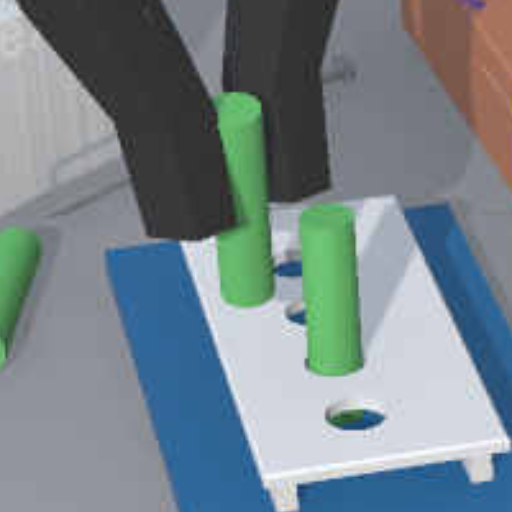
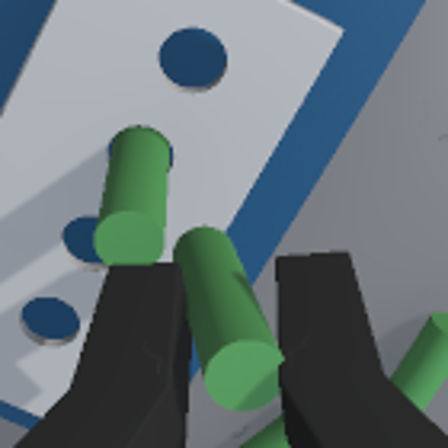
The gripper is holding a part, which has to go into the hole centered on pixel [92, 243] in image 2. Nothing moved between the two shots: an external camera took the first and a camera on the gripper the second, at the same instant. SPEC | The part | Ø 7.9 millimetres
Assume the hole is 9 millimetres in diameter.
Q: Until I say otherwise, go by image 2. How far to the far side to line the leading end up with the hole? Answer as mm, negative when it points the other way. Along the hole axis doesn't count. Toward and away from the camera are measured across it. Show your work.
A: Image 2: leading end at (203, 255), hole at (92, 243)
Image 1: leading end at (248, 290), hole at (315, 310)
Let g be the gap along the axis, d the offset away from image 2's camera, and s the offset to the right in image 2
s ≈ 14.7 mm
In image 2 it looks -1.3 mm out along the axis: 0.5 g + 0.86 d - 0.1 s = -1.3
In image 1 it looks 3.6 mm out along the axis: 0.87 g + 0.42 d - 0.25 s = 3.6
Solving: g = 11.5 mm, d = -6.5 mm
So: 6.5
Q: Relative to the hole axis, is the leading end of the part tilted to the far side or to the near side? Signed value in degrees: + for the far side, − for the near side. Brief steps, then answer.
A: Leading end at (203, 255)
30 mm back along its center line: (242, 365)
If it were straight, that would be at (208, 403)
The difference has a component of 37.0 px to the near side
At about 7.97 px/mm, that's 37.0 / 7.97 = 4.6 mm
Its tail end leans asin(4.6 / 30) = 9° that way, so its leading end points to the far side
So: 9
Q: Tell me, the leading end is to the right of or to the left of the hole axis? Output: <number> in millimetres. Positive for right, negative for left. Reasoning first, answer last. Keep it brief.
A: Leading end at (203, 255), hole at (92, 243)
Gap along the axis ≈ 11.5 mm
Pushed straight in, it lands at (202, 213)
Its miss has a component of 107.1 px right
Scale that way ≈ 7.26 px/mm
Offset = 107.1 / 7.26 = 14.8 mm
So: 14.8
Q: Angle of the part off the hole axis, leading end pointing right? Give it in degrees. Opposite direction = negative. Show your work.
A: Leading end at (203, 255)
30 mm back along its center line: (242, 365)
If it were straight, that would be at (208, 403)
The difference has a component of 29.5 px right
At about 10.27 px/mm, that's 29.5 / 10.27 = 2.9 mm
Its tail end leans asin(2.9 / 30) = 6° that way, so its leading end points left
So: -6
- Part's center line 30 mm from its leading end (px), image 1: (233, 122)
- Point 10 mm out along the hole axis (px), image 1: (311, 251)
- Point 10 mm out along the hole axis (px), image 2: (85, 280)
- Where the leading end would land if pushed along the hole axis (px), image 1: (253, 359)
